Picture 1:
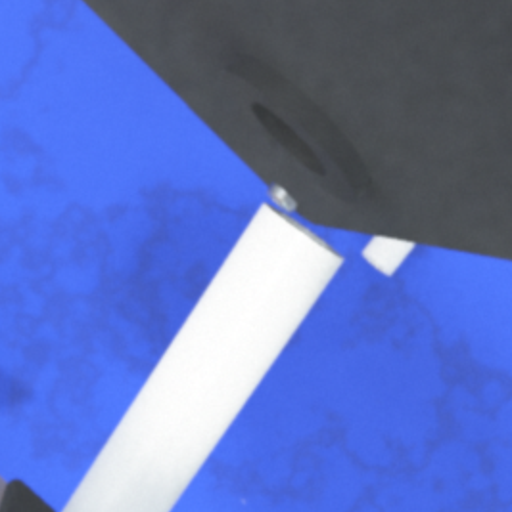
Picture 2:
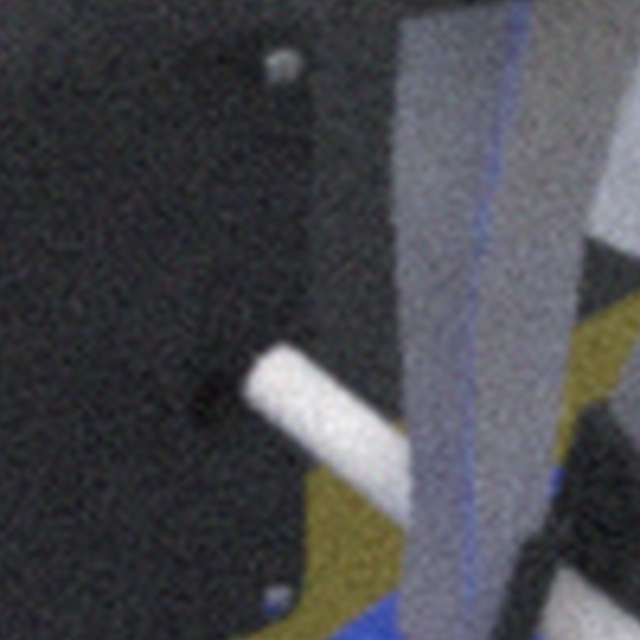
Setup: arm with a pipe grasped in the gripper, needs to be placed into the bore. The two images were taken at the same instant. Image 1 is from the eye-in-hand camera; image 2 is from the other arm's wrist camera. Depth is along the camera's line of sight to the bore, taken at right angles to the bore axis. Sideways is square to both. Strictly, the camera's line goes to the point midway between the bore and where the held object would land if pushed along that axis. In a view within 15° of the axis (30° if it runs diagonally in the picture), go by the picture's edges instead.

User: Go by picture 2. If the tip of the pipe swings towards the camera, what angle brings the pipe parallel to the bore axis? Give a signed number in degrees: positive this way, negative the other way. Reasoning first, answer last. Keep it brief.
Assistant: Tip at [272, 376]
50 mm back along its center line: [545, 596]
If it were straight, that would be at [499, 570]
The difference has a component of 62.0 px away from the camera
At about 5.09 px/mm, that's 62.0 / 5.09 = 12.2 mm
Its rear end leans asin(12.2 / 50) = 14° that way, so its tip points towards the camera
Answer: -14
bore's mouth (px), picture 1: [288, 139]
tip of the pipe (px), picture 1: [304, 230]
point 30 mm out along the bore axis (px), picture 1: [75, 384]
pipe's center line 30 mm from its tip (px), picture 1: [129, 491]
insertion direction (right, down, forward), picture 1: [0.67, -0.74, -0.11]
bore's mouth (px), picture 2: [215, 403]
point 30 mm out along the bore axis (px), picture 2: [338, 513]
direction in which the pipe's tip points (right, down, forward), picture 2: [-0.71, -0.55, 0.44]
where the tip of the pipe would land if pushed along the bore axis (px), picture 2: [250, 358]
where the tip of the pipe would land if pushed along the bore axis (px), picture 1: [346, 183]
